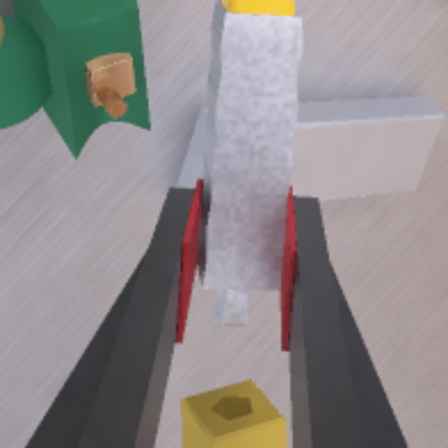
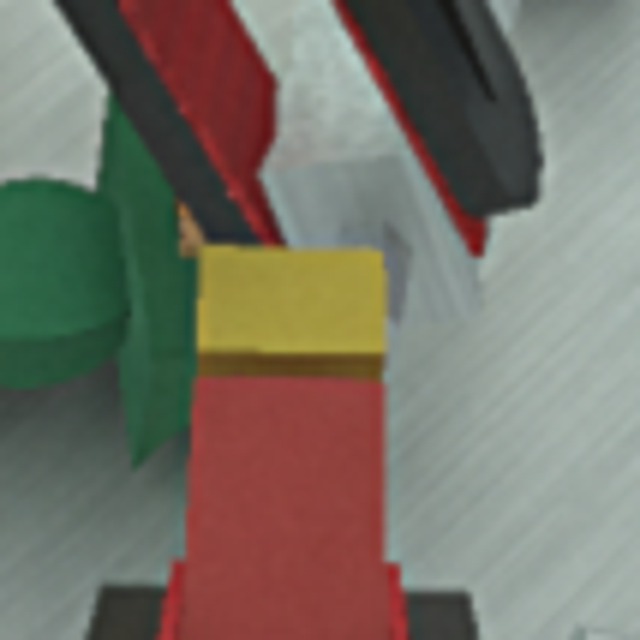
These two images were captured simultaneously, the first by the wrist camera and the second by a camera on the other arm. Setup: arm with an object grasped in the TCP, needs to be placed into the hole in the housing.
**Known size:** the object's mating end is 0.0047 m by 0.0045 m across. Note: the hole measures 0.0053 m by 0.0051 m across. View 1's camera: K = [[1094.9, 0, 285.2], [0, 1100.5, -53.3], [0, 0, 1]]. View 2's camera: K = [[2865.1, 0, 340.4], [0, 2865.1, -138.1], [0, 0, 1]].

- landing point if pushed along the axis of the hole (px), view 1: [233, 365]
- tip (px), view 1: [233, 319]
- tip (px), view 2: [359, 325]
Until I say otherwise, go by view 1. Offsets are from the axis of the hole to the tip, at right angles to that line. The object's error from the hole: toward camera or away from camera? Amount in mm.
Away from camera, 9.6 mm.
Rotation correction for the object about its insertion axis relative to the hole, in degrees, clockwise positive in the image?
-18
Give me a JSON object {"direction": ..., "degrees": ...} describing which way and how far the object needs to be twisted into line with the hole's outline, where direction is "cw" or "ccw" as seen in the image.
{"direction": "ccw", "degrees": 18}
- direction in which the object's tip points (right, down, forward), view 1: [-0.08, 0.99, 0.07]
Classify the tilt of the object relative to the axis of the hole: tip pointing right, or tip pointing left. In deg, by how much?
left, 5°
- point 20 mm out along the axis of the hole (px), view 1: [230, 254]
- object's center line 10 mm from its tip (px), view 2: [378, 209]
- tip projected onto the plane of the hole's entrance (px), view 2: [359, 410]
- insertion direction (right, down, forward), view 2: [0.00, 0.63, -0.77]
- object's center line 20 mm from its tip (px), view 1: [244, 169]
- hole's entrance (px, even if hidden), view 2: [291, 306]
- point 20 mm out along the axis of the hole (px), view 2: [297, 57]
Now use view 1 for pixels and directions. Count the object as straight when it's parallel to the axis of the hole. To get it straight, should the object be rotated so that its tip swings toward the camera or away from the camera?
Away from the camera
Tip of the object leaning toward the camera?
Yes
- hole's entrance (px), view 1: [232, 407]
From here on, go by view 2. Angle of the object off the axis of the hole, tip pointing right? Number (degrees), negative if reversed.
-7
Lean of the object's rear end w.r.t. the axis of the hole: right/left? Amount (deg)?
right, 7°
